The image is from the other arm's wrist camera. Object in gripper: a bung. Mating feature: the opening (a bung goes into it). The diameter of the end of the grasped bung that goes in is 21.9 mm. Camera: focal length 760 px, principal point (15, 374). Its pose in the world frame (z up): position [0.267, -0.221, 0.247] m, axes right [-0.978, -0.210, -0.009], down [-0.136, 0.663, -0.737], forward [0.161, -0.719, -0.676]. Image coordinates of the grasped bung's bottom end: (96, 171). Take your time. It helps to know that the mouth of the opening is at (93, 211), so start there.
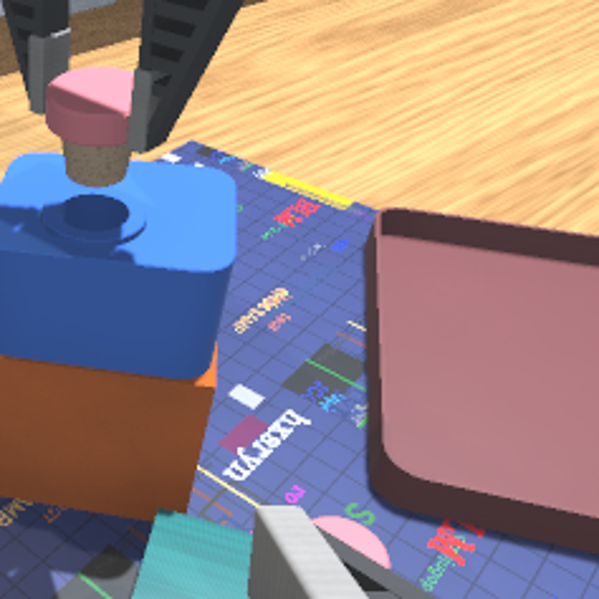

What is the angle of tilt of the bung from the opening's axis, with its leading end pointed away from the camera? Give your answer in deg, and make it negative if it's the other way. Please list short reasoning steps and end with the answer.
Leading end at (96, 171)
20 mm back along its center line: (99, 108)
If it were straight, that would be at (100, 106)
The difference has a component of 1.9 px toward the camera
At about 1.47 px/mm, that's 1.9 / 1.47 = 1.3 mm
Its upper end leans asin(1.3 / 20) = 4° that way, so its leading end points away from the camera
Final answer: 4
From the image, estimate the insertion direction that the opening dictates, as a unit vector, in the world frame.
[0.00, 0.00, -1.00]
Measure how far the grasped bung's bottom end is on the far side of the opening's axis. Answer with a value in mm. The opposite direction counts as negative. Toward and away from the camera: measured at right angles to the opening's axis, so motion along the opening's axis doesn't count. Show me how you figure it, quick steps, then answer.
Leading end at (96, 171), opening at (93, 211)
Gap along the axis ≈ 14.5 mm
Pushed straight in, it lands at (93, 213)
Its miss has a component of 1.5 px toward the camera
Scale that way ≈ 1.64 px/mm
Offset = 1.5 / 1.64 = 0.9 mm
Final answer: -0.9
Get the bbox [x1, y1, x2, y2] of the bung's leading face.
[66, 155, 126, 187]
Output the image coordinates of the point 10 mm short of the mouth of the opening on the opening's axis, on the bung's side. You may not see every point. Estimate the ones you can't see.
(95, 183)
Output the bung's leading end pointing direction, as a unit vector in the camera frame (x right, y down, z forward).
[0.03, 0.69, 0.72]
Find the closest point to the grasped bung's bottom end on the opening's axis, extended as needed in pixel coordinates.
(96, 169)
